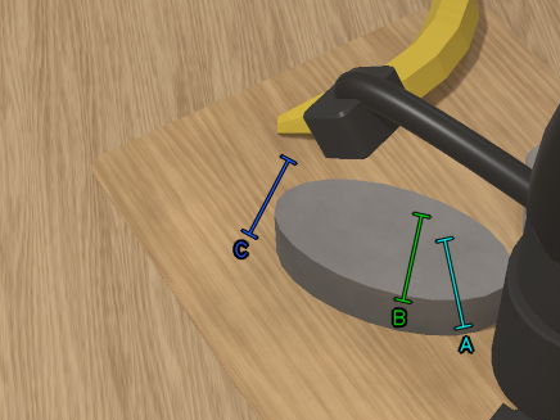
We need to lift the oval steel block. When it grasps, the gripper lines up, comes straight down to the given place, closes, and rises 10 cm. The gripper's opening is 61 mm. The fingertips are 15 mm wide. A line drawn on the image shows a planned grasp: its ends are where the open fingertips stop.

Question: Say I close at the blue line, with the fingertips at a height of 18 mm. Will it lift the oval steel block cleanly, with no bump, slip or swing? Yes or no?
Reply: No
